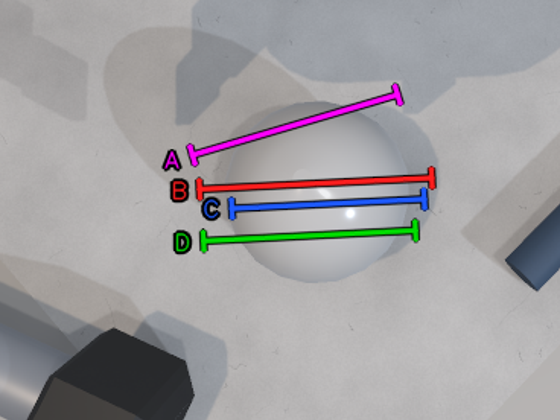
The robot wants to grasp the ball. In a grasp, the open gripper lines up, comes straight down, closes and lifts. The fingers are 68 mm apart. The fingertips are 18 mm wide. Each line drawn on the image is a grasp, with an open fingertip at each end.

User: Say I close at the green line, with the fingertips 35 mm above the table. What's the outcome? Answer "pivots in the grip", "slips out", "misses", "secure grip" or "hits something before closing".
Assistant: secure grip
